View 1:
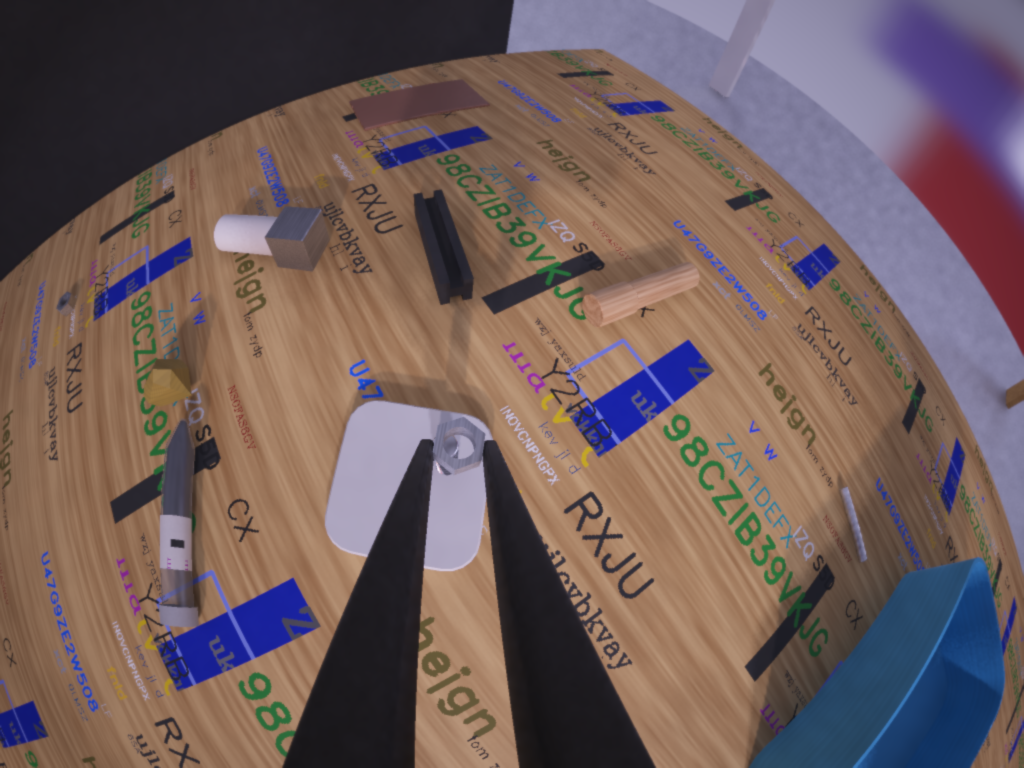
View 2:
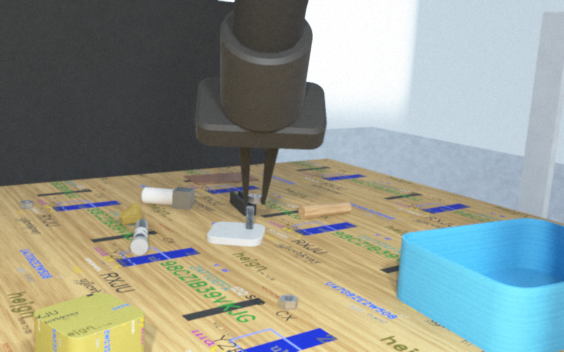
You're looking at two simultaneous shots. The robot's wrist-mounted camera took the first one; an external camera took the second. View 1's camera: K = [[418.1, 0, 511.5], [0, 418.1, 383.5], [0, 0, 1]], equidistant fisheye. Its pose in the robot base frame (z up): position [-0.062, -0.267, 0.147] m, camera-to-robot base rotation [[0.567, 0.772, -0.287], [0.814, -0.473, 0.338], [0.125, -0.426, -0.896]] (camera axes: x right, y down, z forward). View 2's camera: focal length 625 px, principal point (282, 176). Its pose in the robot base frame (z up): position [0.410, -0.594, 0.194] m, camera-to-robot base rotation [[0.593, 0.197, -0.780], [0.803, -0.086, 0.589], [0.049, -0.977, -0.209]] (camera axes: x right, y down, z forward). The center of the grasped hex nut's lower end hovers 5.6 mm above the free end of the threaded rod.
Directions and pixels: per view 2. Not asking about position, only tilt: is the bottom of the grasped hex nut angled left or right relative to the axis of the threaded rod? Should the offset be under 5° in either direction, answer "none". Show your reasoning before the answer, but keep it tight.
Bottom at (254, 202)
10 mm back along its center line: (255, 192)
If it were straight, that would be at (254, 192)
The difference has a component of 0.5 px right
At about 1.0 px/mm, that's 0.5 / 1.0 = 0.5 mm
Its tail end leans asin(0.5 / 10) = 3° that way, so its bottom points left
So: none
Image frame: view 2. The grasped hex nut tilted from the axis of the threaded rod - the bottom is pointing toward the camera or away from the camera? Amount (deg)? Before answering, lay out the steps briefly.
If it were straight, the grasped hex nut would be seen about 75° from end-on
It's seen about 75° from end-on
Its tail end leans 75 - 75 = 0°
So: 0°
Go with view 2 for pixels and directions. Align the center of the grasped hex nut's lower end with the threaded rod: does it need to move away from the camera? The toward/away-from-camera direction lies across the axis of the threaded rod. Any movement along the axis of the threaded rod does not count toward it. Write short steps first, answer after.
View 2: bottom at (254, 202), threaded rod at (250, 206)
View 1: bottom at (458, 449), threaded rod at (444, 445)
Let g be the gap along the axis, d the offset away from view 2's camera, and s the offset to the right in view 2
s ≈ 3.9 mm
In view 2 it looks 4.6 mm out along the axis: 0.97 g + 0.26 d = 4.6
In view 1 it looks -1.6 mm out along the axis: 0.29 g + 0.95 d - 0.12 s = -1.6
Solving: g = 5.5 mm, d = -2.9 mm
So: Yes
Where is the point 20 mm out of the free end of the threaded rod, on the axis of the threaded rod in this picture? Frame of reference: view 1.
(442, 421)
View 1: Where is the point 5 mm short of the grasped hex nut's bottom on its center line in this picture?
(459, 444)
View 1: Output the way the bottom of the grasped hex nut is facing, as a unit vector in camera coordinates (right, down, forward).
[-0.17, 0.42, 0.89]
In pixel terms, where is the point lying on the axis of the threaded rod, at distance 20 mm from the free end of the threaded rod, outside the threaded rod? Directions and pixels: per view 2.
(251, 187)
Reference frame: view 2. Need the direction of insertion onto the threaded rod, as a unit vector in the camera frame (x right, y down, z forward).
[-0.05, 0.98, 0.21]
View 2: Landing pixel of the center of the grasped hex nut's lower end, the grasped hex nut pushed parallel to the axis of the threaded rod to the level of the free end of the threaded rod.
(254, 207)
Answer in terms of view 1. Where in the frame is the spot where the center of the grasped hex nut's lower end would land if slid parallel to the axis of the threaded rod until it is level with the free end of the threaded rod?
(458, 455)
